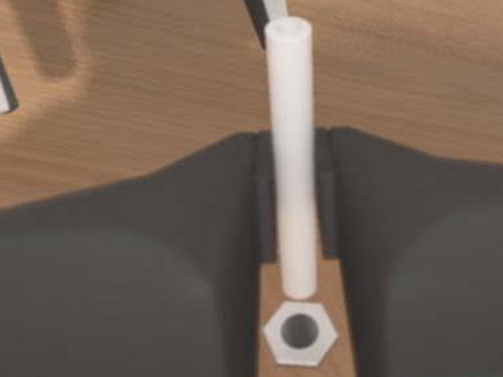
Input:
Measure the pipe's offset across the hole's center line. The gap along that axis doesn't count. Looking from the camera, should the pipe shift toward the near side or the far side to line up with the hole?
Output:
Near side
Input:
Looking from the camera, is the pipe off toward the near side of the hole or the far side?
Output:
Far side
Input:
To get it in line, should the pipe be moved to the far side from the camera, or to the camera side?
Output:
To the camera side, 0.8 mm.
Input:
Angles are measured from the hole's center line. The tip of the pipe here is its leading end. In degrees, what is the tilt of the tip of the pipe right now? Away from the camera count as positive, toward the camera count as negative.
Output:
-8°
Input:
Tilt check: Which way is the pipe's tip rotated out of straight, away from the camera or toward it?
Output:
The tip is rotated 8° toward the camera.
